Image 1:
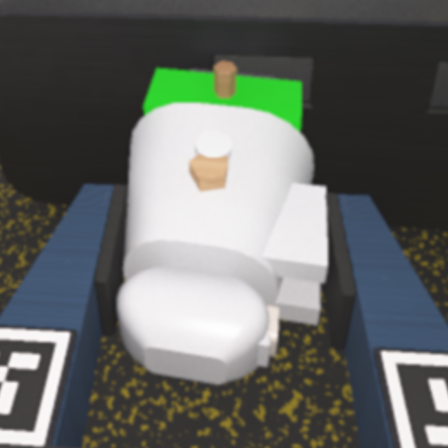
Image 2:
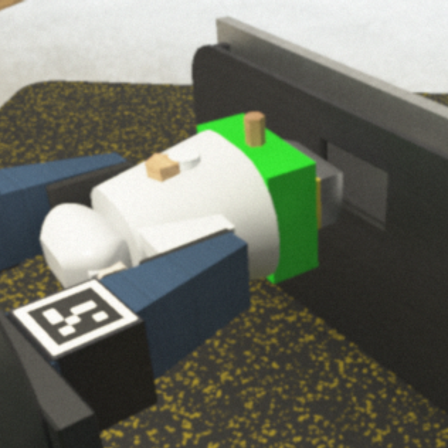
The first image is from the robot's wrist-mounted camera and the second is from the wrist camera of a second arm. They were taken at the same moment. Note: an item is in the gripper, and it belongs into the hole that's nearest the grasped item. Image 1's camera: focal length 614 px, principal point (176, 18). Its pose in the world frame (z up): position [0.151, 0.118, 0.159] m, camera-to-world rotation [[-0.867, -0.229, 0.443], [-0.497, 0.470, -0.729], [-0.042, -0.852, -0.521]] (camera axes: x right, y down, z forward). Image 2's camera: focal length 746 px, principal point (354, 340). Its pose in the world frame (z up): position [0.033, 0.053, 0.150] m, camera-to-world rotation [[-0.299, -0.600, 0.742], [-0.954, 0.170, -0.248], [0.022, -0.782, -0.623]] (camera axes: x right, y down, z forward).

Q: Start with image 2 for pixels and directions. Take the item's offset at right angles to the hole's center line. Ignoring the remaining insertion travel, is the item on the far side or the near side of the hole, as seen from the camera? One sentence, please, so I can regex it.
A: It is on the far side.
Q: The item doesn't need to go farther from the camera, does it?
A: No, it doesn't.
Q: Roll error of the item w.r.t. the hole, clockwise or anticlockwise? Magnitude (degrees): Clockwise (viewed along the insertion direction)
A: clockwise, 1.1°
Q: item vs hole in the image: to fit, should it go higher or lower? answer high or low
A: low
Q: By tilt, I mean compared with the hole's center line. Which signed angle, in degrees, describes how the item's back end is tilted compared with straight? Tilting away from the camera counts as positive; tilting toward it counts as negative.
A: +3.9°
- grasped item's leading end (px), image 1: (232, 90)
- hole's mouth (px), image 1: (262, 81)
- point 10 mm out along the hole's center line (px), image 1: (262, 106)
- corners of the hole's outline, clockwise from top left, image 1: (214, 56), (313, 59), (309, 105), (214, 101)
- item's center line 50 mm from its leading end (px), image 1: (202, 262)
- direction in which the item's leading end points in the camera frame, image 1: [0.18, -0.54, 0.82]
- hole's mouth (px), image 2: (351, 183)
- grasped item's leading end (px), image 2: (319, 177)
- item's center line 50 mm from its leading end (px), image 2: (137, 236)
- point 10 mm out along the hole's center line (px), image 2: (321, 194)
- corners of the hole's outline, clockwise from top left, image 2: (321, 140), (385, 174), (382, 227), (321, 191)
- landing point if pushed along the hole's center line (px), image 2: (332, 172)
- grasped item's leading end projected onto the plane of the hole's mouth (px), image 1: (232, 79)
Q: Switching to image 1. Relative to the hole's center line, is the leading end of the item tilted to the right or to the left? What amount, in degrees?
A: right, 3.9°
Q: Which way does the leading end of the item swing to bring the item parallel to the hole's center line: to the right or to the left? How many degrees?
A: left, 3.9°
